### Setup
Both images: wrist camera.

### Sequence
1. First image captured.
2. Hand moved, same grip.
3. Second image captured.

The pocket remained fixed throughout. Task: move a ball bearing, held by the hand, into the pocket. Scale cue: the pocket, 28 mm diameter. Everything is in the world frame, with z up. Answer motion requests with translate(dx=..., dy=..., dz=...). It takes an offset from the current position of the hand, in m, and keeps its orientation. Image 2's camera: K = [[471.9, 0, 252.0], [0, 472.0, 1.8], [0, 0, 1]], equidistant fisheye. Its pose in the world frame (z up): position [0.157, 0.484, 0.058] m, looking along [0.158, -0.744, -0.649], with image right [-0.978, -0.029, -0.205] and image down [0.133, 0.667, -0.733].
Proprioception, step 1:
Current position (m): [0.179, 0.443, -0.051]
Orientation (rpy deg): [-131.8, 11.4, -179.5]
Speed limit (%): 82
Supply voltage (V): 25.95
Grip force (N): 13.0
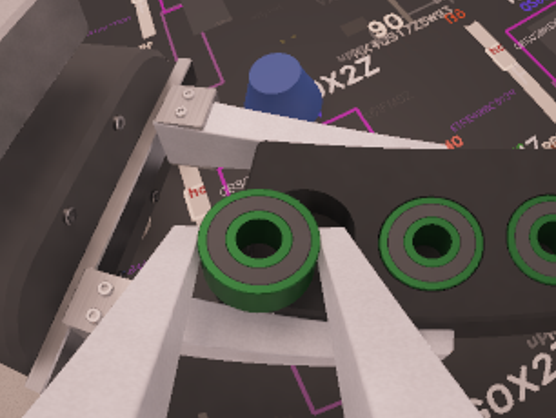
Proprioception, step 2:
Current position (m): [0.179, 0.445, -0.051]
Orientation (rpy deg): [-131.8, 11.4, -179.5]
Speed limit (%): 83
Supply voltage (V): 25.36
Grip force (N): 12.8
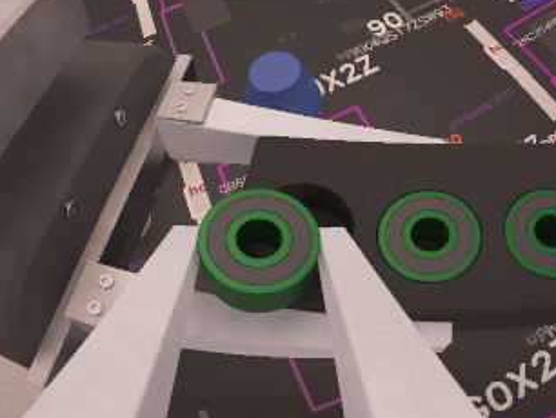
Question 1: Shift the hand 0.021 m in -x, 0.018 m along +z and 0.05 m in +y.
translate(dx=-0.021, dy=0.050, dz=0.018)

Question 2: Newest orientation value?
[-131.8, 11.4, -179.5]

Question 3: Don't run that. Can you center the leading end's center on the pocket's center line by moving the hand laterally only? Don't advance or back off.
translate(dx=-0.010, dy=-0.011, dz=-0.002)

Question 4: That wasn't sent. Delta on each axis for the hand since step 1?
[0.000, 0.002, 0.000]
